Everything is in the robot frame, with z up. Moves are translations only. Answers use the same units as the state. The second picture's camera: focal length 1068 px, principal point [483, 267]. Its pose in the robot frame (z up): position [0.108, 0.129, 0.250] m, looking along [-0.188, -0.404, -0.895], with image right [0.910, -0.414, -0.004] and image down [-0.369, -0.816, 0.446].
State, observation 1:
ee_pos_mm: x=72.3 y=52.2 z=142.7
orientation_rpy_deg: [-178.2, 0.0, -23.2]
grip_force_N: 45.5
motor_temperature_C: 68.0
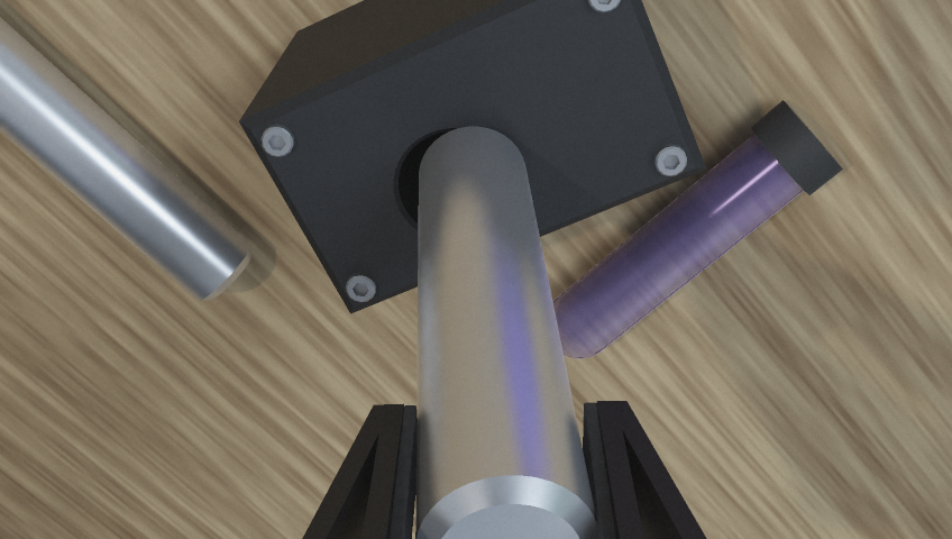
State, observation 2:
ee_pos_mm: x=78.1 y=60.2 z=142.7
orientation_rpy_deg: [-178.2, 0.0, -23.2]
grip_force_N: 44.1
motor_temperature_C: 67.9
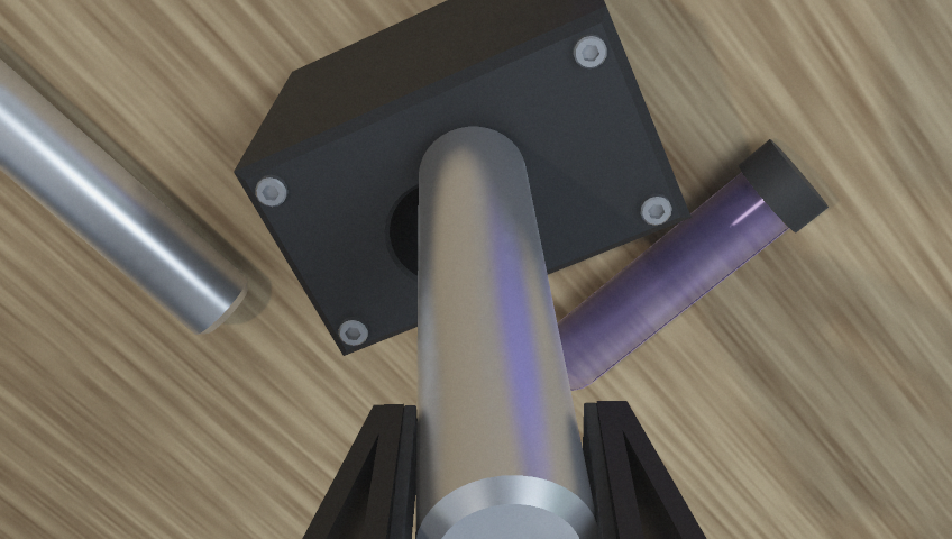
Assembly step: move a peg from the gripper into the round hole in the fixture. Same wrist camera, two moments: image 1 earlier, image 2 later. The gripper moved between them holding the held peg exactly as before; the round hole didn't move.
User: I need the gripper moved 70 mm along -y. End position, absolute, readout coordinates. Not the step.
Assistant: x=78.1 y=-9.8 z=142.7
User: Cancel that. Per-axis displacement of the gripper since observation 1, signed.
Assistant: x=5.8 y=8.0 z=0.0
